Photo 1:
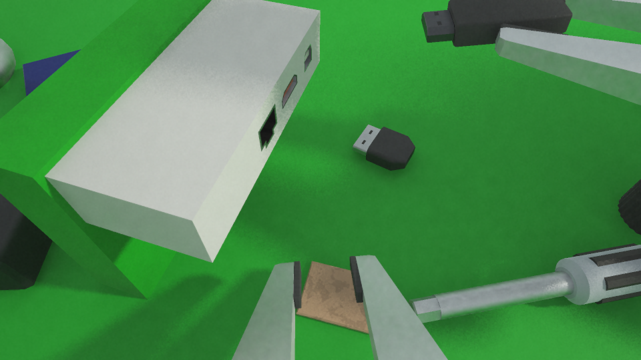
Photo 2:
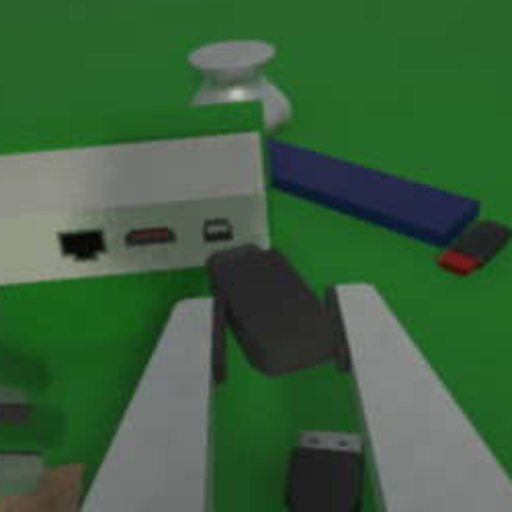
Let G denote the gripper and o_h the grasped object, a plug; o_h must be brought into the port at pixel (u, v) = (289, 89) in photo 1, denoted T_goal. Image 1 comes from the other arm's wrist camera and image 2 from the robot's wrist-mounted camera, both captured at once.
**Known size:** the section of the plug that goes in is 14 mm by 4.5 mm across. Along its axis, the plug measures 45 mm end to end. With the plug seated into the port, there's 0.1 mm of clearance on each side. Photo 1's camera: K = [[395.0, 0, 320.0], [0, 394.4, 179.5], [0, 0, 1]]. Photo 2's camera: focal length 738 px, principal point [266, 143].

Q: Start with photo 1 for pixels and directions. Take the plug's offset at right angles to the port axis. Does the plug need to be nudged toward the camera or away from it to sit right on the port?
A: Toward it
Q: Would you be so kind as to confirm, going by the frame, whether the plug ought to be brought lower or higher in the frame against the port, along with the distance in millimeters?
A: Lower, 30 mm
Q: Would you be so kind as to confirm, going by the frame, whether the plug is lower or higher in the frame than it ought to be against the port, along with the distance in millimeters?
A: Higher, 30 mm
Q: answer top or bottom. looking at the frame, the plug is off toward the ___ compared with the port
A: top
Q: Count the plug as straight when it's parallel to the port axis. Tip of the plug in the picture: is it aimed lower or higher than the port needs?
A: lower
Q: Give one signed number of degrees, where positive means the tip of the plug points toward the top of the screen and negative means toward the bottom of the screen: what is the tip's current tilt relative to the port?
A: -15
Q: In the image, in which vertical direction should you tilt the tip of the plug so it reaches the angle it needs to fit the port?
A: Up
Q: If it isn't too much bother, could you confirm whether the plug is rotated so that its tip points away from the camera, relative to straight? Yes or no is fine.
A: No
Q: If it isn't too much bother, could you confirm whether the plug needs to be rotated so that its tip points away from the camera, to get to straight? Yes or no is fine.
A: Yes
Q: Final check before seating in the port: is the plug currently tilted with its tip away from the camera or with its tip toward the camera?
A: It is tilted with its tip 10° toward the camera.
